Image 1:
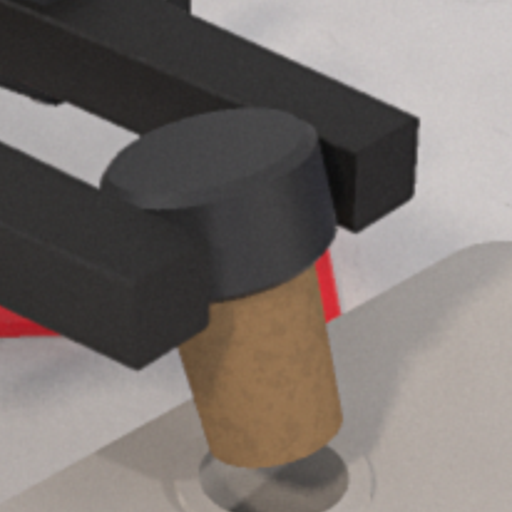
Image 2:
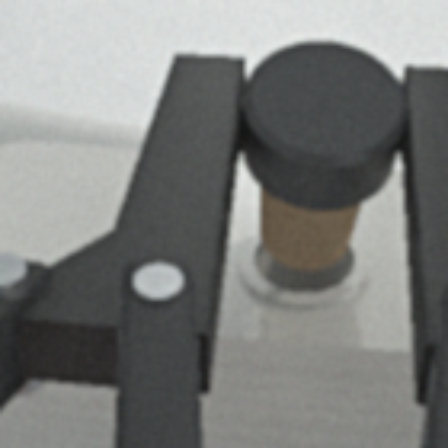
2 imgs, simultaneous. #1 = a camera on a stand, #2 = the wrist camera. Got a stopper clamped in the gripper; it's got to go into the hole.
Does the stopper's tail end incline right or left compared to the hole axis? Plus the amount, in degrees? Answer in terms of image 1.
Left, 15°

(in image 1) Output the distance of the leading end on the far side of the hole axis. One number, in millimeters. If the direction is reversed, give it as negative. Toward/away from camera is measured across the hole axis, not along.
0.0

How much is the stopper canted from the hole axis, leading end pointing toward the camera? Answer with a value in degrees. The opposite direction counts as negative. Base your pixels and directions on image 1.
6

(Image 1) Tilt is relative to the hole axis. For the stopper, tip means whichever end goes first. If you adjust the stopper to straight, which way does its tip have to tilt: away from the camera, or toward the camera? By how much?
Away from the camera, 6 degrees

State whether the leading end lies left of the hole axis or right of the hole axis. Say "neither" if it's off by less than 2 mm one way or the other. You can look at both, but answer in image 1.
neither
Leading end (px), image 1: (275, 430)
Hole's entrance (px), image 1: (273, 475)
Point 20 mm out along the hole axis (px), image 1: (281, 300)
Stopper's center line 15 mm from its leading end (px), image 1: (241, 292)
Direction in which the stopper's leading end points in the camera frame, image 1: [0.21, 0.89, 0.39]
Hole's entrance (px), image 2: (304, 257)
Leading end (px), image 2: (305, 230)
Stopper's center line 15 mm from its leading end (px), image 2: (315, 167)
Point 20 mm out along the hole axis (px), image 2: (307, 147)
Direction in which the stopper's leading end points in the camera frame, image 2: [-0.09, 0.67, 0.73]
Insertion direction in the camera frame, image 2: [-0.02, 0.85, 0.53]
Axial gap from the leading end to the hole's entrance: 5.3 mm
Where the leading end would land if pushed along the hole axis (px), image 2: (304, 258)
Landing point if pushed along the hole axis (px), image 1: (273, 474)

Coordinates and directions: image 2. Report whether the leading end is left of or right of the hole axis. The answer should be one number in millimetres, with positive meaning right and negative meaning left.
0.0

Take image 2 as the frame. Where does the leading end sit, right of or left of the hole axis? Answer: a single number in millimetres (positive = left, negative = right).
0.0
